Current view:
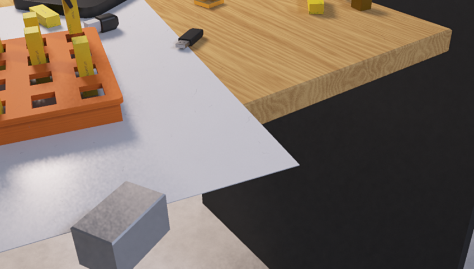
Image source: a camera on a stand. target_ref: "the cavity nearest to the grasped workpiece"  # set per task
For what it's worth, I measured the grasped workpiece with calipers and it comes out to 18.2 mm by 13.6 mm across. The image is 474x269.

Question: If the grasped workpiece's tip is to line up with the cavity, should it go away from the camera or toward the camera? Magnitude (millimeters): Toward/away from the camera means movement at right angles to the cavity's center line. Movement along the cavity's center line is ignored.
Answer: Can't tell exactly from this view: probably between 4 mm toward and 9 mm away. I'd look again from closer, or from another side.

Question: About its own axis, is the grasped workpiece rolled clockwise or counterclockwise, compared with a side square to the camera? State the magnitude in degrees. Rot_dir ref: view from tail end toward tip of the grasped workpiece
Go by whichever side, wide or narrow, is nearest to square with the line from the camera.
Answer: Counterclockwise, 4°
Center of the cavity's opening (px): (75, 37)
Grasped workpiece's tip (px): (75, 30)
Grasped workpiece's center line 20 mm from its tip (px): (71, 12)
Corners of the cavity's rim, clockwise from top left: (65, 34), (84, 31), (86, 39), (67, 42)
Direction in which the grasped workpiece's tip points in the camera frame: [0.03, 0.85, 0.53]
